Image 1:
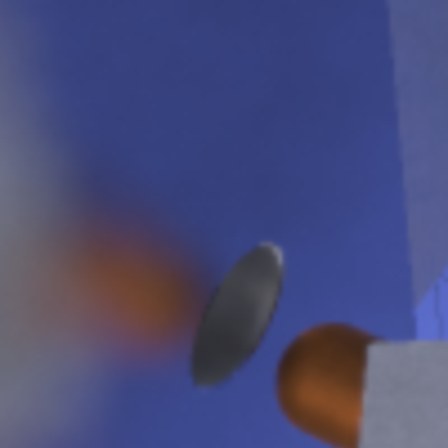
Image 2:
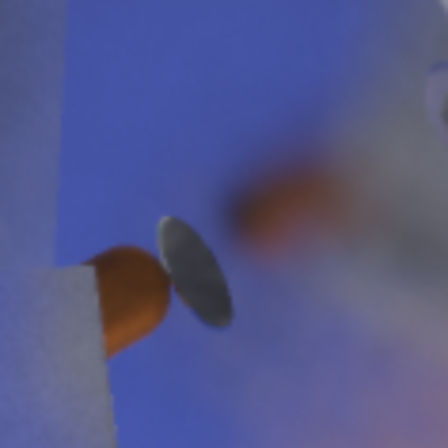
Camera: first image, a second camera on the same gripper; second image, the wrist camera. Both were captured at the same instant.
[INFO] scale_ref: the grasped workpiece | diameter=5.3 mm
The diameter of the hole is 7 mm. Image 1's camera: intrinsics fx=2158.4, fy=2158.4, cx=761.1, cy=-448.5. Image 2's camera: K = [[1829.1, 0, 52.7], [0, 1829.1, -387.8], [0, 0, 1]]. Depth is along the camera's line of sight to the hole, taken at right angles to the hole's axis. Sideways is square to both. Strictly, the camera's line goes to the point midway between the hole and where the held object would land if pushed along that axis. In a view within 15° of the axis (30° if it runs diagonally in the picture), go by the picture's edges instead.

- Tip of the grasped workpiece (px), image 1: (285, 358)
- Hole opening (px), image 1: (238, 317)
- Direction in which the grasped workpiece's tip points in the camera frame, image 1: [-0.90, -0.26, 0.34]
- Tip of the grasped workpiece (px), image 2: (161, 271)
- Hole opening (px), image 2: (194, 273)
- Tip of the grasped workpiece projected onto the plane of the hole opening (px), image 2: (194, 252)
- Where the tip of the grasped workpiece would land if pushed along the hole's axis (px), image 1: (244, 339)

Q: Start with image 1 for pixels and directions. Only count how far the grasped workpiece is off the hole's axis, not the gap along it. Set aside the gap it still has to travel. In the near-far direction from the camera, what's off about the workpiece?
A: It's too far from the camera.

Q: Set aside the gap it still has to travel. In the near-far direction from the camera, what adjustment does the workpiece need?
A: Move it nearer the camera.

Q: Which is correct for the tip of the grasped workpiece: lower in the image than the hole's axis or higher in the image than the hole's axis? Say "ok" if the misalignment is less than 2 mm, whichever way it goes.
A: ok

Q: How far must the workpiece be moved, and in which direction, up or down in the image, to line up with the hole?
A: 0.8 mm up

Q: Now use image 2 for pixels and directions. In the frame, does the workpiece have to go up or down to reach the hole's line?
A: It has to go down in the frame.
